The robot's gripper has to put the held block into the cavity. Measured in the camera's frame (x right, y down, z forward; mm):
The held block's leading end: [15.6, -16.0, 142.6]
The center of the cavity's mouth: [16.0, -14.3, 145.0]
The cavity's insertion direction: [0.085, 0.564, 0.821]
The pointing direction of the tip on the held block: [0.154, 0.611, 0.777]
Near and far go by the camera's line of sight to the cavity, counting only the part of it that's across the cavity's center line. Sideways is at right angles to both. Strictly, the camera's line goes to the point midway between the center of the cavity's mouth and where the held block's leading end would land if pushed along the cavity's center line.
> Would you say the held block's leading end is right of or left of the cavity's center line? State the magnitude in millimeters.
0.1 mm left
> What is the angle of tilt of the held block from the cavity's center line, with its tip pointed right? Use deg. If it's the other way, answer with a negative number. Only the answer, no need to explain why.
4
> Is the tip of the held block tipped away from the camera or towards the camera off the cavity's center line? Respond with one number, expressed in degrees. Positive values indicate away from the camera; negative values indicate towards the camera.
-3
